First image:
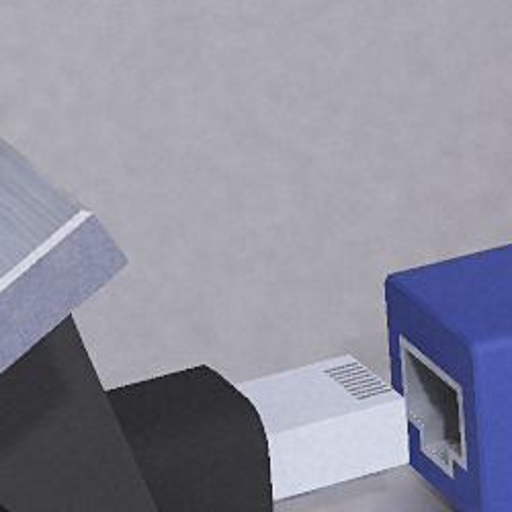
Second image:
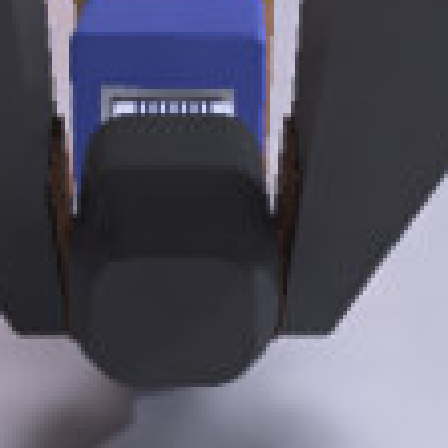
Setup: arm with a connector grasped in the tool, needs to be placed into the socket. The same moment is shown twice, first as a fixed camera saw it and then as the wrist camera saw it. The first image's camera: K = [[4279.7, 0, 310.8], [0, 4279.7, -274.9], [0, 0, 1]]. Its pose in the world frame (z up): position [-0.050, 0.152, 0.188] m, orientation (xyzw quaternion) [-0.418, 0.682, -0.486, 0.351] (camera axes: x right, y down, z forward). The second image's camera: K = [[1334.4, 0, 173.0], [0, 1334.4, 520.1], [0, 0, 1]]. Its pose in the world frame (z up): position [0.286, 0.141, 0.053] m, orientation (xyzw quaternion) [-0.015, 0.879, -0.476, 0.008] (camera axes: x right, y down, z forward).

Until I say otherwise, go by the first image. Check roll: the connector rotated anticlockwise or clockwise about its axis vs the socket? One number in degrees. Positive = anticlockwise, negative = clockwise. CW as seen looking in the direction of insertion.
0

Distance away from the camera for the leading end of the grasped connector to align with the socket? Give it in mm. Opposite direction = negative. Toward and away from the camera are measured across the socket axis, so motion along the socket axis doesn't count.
1

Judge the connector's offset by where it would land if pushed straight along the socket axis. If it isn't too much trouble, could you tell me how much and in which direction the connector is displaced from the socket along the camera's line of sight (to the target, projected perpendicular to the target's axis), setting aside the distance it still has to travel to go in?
1 mm toward the camera

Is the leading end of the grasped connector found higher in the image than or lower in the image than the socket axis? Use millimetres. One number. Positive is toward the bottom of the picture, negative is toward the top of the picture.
-1

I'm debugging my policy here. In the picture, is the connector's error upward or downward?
Upward

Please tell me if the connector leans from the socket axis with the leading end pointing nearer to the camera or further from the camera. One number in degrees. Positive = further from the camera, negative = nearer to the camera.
2

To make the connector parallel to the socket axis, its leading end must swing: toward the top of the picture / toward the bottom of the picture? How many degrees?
down, 1°
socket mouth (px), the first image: x=433, y=402
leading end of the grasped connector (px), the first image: x=380, y=407
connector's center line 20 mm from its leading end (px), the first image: x=188, y=460
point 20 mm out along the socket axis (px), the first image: x=240, y=452
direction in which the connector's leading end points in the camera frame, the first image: [0.90, -0.18, 0.40]
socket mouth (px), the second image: x=167, y=130
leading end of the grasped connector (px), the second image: x=173, y=135
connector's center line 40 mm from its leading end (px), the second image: x=173, y=294
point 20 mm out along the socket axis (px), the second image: x=159, y=195
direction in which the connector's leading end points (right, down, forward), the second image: [0.00, -0.54, 0.84]
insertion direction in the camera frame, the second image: [0.03, -0.55, 0.84]
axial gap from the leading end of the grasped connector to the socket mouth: 6 mm
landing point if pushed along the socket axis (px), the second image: x=175, y=118
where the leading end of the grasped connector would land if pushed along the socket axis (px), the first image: x=436, y=392

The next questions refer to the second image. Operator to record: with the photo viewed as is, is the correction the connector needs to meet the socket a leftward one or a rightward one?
Leftward

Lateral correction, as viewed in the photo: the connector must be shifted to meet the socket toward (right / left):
Left
